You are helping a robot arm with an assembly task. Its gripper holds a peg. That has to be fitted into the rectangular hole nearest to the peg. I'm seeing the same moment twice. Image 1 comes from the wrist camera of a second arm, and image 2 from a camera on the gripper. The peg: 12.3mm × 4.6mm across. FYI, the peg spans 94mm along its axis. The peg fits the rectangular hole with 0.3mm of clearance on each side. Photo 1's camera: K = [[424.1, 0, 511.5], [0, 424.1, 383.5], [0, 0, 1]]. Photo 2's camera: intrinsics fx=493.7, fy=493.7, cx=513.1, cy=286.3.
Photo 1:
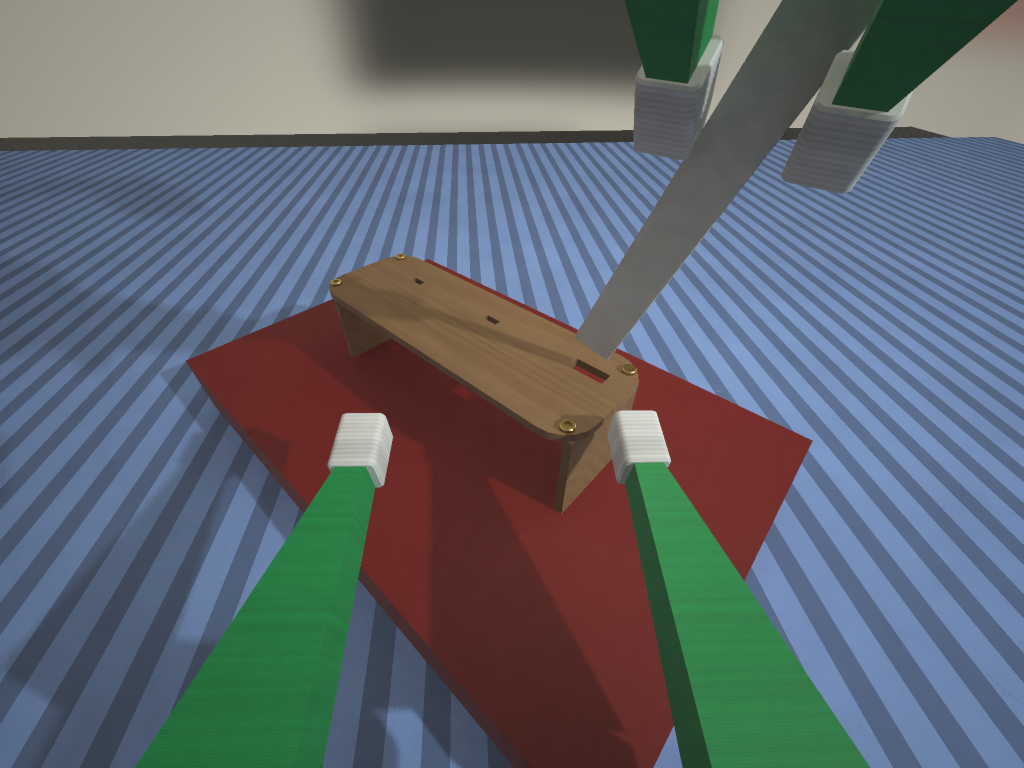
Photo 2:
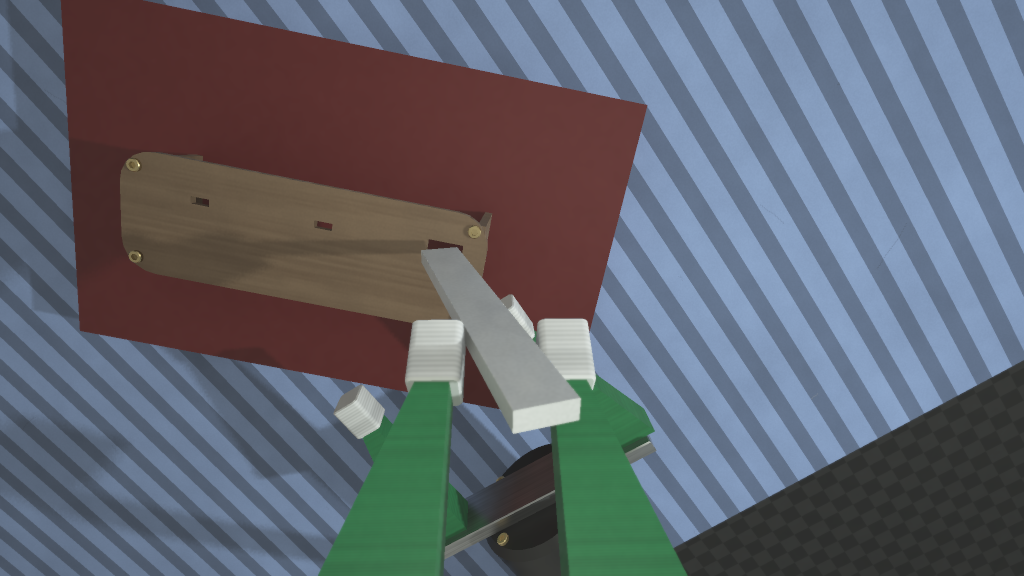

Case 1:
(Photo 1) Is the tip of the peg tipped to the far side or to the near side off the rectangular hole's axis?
Far side
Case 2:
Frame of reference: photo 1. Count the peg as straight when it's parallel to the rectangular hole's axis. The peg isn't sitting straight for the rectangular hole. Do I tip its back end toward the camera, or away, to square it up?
Away
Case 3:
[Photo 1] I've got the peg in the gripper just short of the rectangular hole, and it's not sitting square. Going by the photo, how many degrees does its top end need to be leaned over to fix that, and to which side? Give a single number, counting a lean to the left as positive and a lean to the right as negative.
18°
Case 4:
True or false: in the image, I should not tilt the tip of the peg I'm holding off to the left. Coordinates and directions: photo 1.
True
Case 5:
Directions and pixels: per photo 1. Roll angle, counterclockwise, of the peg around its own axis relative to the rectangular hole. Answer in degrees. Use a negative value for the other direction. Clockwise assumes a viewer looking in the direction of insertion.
11
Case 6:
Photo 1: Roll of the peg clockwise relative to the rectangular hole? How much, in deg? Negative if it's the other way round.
-11
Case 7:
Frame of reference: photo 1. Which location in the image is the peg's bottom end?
[593, 344]
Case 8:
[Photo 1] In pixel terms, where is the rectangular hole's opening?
[589, 370]
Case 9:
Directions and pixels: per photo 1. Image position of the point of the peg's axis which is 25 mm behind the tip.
[634, 286]
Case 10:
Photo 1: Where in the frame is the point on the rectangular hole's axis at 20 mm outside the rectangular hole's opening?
[597, 317]
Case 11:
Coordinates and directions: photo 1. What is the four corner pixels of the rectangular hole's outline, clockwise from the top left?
[567, 365], [577, 358], [610, 375], [601, 383]
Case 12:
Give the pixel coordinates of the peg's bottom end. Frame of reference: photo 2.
[439, 255]
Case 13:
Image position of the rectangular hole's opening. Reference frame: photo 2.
[444, 249]
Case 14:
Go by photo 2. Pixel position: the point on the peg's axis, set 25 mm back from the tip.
[456, 280]
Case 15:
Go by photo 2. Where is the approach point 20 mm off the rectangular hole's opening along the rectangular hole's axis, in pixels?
[434, 262]
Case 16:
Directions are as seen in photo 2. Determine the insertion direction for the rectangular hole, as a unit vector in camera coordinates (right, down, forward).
[0.02, -0.28, 0.96]
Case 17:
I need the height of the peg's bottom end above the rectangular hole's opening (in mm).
10
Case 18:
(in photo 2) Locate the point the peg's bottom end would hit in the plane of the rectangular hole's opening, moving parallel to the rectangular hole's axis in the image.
[444, 248]
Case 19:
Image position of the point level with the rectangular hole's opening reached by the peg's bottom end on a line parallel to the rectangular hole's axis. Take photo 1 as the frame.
[589, 370]
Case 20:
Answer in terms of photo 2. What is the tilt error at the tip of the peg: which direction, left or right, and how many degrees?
Left, 20°
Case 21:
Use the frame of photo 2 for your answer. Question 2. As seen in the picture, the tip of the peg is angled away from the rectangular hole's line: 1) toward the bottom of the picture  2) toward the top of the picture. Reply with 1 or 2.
2
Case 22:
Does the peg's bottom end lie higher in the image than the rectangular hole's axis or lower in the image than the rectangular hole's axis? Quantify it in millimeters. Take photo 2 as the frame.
0 mm
